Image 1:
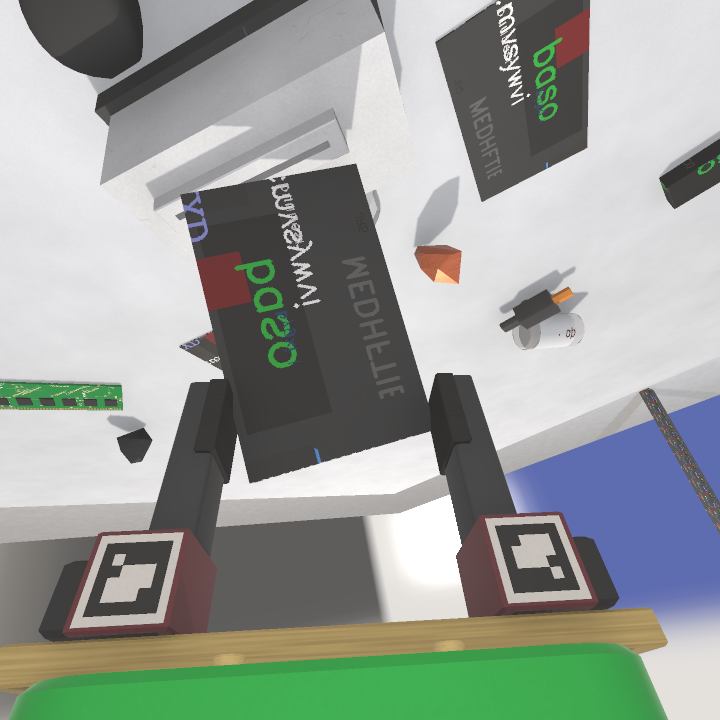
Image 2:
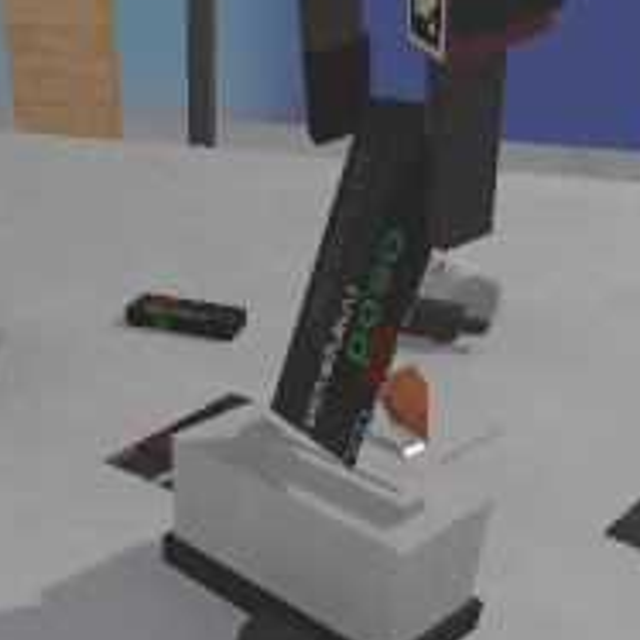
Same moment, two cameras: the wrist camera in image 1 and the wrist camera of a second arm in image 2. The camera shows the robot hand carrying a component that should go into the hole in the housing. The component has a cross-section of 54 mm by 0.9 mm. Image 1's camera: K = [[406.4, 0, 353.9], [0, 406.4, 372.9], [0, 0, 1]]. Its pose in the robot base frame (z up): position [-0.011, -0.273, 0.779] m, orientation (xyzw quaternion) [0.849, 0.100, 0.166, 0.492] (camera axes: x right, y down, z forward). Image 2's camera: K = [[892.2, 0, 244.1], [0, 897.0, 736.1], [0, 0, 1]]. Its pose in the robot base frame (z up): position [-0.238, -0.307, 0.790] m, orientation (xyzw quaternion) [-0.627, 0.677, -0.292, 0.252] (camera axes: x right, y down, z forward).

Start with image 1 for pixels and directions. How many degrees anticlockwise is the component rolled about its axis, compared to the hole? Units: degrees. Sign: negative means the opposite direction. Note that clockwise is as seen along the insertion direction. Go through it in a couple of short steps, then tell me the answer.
Across its tip, its midline runs from (185, 194) to (351, 164)
Matched to the hole, that would run from (200, 211) to (349, 143)
So it's rolled about 23° clockwise
Answer: -23

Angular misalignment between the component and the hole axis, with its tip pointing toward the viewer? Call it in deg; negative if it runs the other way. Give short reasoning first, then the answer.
If it were straight, the component would be seen about 36° from end-on
It's seen about 56° from end-on
Its tail end leans 56 - 36 = 20° away from the viewer, so its tip points toward the viewer
Answer: 20

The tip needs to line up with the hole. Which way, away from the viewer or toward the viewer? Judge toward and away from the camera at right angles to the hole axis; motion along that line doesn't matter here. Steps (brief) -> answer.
Image 1: tip at (271, 178), hole at (249, 182)
Image 2: tip at (308, 437), hole at (328, 458)
Let g be the gap along the axis, d the offset away from image 1's camera, and s the offset to the right in image 1
s ≈ 6.7 mm
In image 1 it looks -1.0 mm out along the axis: 0.59 g + 0.81 d - 0.03 s = -1.0
In image 2 it looks 5.5 mm out along the axis: 0.89 g + 0.2 d + 0.41 s = 5.5
Solving: g = 4.0 mm, d = -3.9 mm
Answer: Away

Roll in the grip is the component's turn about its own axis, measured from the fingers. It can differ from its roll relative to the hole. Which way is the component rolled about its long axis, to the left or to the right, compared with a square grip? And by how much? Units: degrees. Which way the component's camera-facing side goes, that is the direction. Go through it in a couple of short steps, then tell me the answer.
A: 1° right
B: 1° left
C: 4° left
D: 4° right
Across its tip, its midline runs from (185, 194) to (351, 164)
Square in the fingers, that would run from (187, 197) to (352, 160)
So it's rolled about 4° to the right
Answer: D

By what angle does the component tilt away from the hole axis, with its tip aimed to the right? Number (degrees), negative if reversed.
-7

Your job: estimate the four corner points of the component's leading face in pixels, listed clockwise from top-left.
(184, 193), (351, 163), (351, 165), (185, 195)

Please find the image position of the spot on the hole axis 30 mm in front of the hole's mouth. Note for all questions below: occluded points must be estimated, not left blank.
(256, 252)

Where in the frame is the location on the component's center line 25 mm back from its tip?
(291, 254)

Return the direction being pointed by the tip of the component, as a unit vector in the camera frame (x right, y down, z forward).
[-0.27, -0.96, 0.12]

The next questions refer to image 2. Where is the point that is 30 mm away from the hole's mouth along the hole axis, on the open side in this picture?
(338, 356)

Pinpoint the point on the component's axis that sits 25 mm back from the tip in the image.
(337, 350)

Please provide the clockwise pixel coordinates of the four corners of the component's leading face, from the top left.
(271, 410), (274, 411), (351, 467), (349, 467)

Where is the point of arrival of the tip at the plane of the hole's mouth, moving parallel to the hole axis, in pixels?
(307, 449)

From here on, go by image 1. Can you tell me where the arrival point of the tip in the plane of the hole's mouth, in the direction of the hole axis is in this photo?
(270, 170)

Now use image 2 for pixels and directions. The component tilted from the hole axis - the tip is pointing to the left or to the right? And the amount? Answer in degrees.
Left, 14°
